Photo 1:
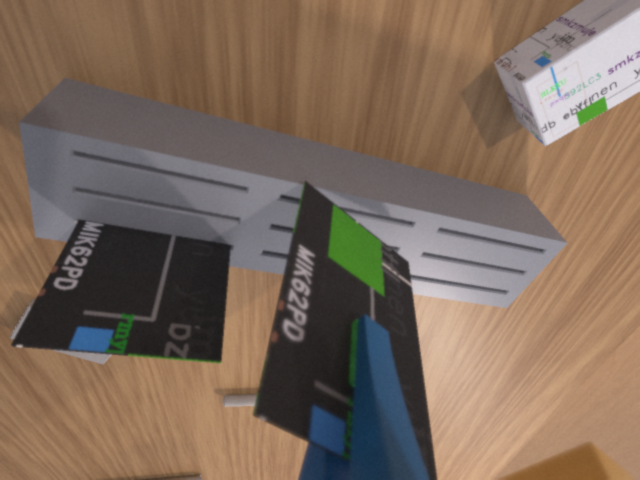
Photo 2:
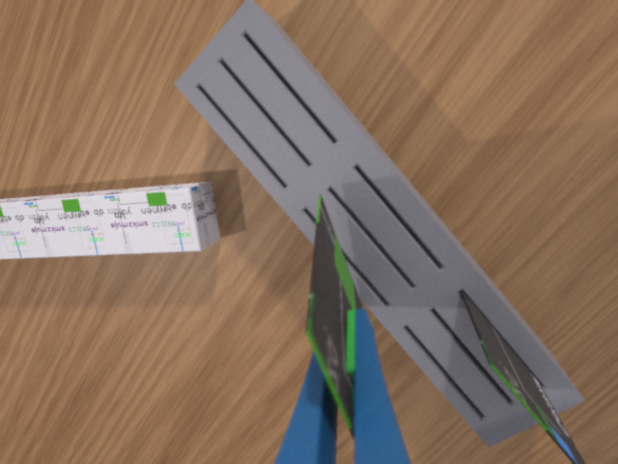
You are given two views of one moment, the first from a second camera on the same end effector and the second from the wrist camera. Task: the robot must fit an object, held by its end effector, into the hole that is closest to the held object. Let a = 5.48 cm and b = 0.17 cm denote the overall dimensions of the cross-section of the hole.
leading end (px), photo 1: (359, 224)
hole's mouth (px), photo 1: (349, 211)
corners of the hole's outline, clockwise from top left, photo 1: (282, 195), (412, 222), (410, 225), (281, 199)
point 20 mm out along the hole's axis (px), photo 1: (359, 246)
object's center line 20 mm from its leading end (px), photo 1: (359, 259)
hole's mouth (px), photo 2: (346, 258)
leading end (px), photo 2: (341, 253)
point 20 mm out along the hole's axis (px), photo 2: (340, 275)
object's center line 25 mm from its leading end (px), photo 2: (343, 284)
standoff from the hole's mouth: 5 mm
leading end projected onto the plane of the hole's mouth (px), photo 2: (343, 250)
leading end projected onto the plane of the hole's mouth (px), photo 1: (357, 216)
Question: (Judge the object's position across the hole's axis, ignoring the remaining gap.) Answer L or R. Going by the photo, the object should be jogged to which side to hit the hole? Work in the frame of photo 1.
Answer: L
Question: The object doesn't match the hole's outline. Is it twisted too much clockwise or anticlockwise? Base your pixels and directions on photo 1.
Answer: clockwise
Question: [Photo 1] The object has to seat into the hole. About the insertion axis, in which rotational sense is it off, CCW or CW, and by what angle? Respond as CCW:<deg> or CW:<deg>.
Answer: CW:22.4
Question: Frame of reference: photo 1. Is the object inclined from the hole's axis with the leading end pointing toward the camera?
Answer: no
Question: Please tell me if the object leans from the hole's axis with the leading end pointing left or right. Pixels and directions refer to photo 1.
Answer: right
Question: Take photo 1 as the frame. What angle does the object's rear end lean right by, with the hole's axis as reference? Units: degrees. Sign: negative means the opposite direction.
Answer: -10.0
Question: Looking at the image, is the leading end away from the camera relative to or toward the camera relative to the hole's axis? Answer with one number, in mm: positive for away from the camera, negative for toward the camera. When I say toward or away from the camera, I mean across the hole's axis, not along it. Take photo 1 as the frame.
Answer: +3
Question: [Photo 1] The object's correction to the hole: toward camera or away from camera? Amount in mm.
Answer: Toward camera, 3 mm.
